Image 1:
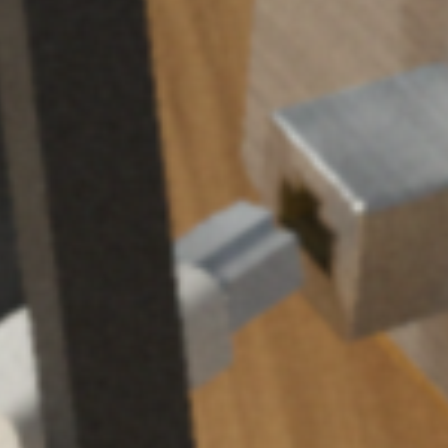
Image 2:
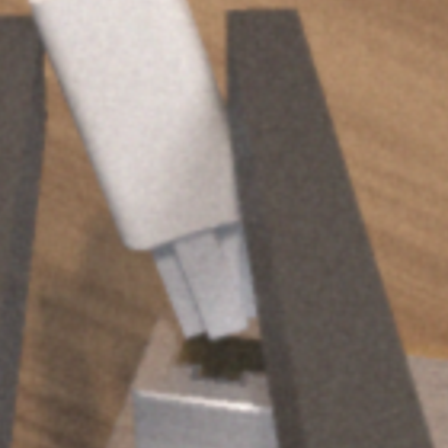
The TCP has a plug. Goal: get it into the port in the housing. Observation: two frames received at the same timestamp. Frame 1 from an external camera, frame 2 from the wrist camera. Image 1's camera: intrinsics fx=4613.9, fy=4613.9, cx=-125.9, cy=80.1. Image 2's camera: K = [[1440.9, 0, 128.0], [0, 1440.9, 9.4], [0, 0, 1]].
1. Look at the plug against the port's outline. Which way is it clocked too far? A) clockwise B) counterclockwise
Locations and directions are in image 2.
B
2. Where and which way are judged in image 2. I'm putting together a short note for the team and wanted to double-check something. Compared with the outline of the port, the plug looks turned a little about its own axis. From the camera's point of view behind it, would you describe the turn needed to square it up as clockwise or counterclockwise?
Clockwise
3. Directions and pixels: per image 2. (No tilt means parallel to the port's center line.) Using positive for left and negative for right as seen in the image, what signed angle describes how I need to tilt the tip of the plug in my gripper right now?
18°
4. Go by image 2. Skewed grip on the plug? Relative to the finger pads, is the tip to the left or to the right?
Right
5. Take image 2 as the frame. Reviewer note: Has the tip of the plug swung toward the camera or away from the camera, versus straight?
The tip has swung 4° toward the camera.
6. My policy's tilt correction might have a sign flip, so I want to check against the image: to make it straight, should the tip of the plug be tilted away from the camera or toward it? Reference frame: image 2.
The tip should be tilted away from the camera.
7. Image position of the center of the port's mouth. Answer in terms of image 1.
(306, 228)
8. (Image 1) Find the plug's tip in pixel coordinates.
(263, 247)
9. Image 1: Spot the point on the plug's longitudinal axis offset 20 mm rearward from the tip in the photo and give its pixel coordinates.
(146, 325)
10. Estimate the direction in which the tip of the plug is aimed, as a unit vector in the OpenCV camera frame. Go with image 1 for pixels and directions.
[0.71, -0.42, 0.57]
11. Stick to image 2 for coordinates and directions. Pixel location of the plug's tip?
(228, 311)
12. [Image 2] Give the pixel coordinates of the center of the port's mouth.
(227, 352)
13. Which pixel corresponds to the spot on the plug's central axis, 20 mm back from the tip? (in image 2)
(176, 178)
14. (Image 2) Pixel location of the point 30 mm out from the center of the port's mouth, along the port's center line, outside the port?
(226, 149)
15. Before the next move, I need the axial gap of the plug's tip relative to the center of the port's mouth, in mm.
6
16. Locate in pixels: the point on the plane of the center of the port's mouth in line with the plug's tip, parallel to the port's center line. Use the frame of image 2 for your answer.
(228, 348)
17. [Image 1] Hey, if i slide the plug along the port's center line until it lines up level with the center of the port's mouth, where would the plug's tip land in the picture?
(306, 234)
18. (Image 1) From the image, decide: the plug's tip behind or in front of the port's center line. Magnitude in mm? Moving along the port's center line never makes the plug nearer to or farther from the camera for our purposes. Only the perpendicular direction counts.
1 mm behind
